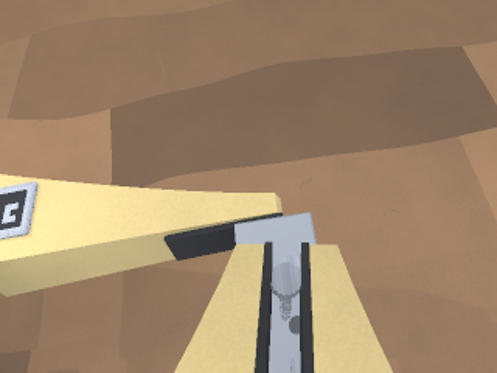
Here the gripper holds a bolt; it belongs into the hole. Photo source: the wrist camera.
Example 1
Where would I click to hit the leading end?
(285,314)
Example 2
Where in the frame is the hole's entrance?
(297,325)
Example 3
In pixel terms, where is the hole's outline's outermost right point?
(305,325)
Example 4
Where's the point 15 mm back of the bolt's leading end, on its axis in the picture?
(286,294)
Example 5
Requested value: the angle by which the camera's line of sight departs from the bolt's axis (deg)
16
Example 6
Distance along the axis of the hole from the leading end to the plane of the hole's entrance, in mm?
Hard to tell when looking along the axis: roughly 0 to 16 mm. A side view would settle it.
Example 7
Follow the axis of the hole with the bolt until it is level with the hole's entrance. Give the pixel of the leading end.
(285,325)
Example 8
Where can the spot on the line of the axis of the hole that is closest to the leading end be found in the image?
(297,313)
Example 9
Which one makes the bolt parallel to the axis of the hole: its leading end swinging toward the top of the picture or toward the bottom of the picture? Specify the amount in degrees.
1° up
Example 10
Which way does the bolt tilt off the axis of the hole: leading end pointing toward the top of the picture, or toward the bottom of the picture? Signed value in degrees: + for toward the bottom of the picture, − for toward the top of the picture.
1
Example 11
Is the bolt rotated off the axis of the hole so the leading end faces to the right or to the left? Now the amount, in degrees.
0°
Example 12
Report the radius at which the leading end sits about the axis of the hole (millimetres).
3.1
